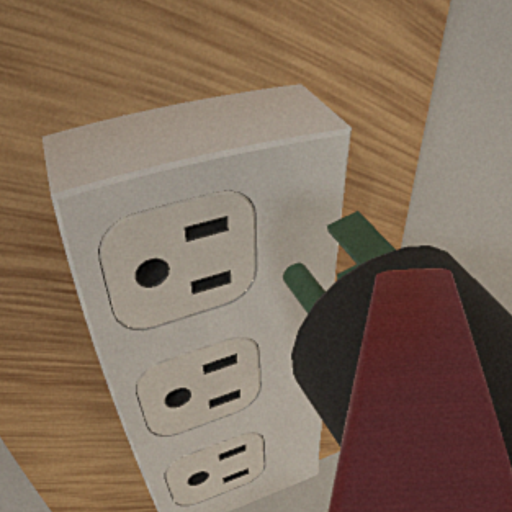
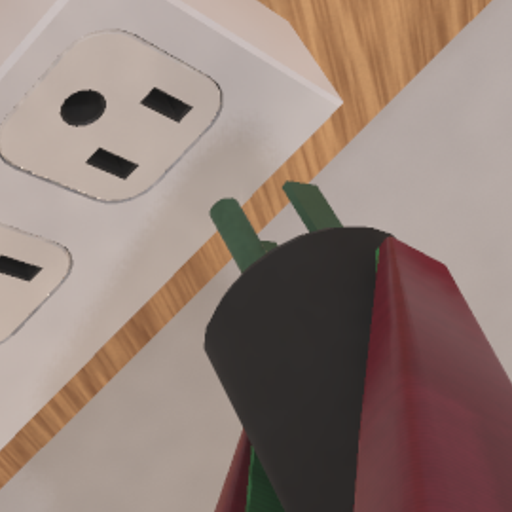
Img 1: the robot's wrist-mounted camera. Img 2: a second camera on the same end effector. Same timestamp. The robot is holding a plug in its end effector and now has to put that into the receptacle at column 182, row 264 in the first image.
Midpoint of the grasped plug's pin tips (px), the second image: x=252, y=210
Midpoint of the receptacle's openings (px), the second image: x=114, y=122
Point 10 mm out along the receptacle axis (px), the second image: x=136, y=168
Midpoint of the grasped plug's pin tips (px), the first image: x=321, y=257
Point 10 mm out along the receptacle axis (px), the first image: x=199, y=298
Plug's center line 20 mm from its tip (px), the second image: x=308, y=305

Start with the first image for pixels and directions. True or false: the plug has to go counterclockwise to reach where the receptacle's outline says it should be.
False.

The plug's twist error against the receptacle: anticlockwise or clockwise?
The twist error is anticlockwise.

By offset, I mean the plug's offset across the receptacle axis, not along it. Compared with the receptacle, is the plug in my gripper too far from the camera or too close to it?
It's too far from the camera.

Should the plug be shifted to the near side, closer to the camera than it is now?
Yes

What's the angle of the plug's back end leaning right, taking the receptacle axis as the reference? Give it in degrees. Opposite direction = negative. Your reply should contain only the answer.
1.9

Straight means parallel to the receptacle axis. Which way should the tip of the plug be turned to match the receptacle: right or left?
Right
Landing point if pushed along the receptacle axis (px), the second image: x=227, y=165
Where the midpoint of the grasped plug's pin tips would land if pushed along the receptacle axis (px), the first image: x=297, y=225
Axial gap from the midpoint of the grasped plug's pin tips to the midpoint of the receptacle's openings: 11 mm
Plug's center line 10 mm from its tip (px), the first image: x=349, y=291

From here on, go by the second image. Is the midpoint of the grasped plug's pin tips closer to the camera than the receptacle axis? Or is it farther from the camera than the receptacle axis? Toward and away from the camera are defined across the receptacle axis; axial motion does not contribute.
Farther

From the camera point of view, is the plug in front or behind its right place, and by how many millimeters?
Behind, 20 mm
